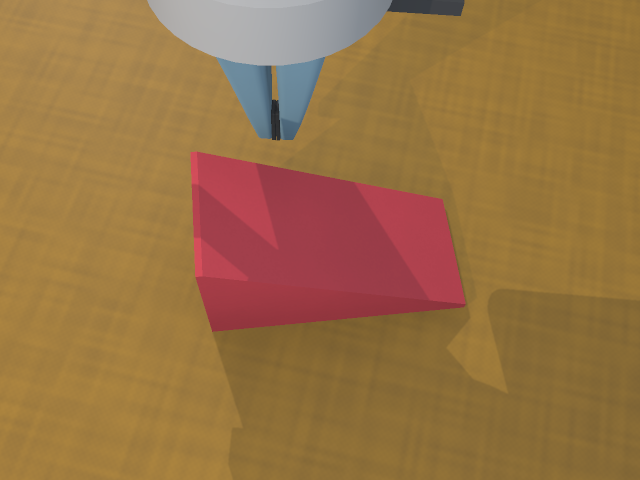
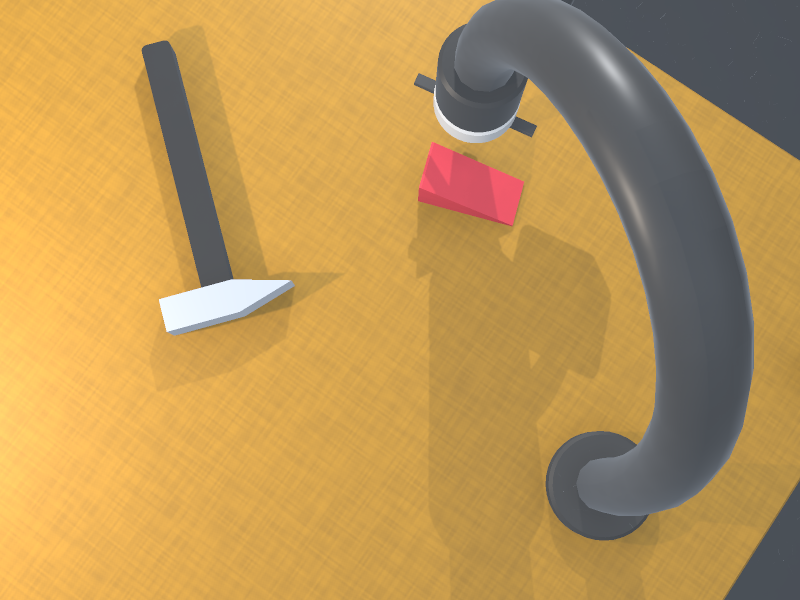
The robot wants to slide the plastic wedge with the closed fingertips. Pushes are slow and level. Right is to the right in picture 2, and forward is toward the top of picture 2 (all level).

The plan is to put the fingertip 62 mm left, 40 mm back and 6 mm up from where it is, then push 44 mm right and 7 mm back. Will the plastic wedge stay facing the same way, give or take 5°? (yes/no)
yes
